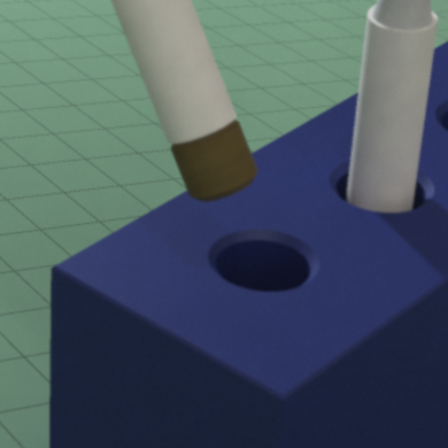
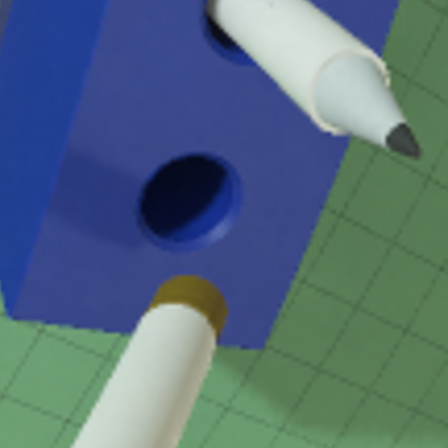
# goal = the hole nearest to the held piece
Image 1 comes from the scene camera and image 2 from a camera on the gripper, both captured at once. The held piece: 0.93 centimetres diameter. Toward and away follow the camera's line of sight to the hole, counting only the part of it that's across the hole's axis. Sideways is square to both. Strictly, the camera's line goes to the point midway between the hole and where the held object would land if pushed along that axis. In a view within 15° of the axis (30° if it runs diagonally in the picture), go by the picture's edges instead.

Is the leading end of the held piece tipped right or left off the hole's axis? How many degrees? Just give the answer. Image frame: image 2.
22 degrees right
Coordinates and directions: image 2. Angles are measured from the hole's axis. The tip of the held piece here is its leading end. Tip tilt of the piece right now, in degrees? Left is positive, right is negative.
-22°
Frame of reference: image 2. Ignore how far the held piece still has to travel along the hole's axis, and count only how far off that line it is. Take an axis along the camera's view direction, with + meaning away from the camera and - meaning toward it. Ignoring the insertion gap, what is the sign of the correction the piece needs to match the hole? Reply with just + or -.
-
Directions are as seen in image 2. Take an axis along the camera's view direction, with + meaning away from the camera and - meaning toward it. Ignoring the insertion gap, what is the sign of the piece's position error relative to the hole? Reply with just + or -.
+
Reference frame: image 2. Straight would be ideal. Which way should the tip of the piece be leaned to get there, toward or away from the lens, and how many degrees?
Toward the lens, 19°
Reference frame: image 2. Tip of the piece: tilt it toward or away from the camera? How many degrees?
Toward, 19°
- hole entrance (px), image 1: (263, 259)
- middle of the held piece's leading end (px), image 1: (226, 189)
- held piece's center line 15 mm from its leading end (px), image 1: (183, 81)
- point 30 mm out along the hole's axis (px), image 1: (280, 59)
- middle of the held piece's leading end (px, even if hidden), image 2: (191, 305)
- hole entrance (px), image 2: (190, 203)
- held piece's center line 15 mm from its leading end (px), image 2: (163, 368)
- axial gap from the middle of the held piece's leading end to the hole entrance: 13.5 mm
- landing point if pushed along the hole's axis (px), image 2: (162, 249)
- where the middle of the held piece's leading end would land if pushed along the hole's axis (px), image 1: (220, 277)
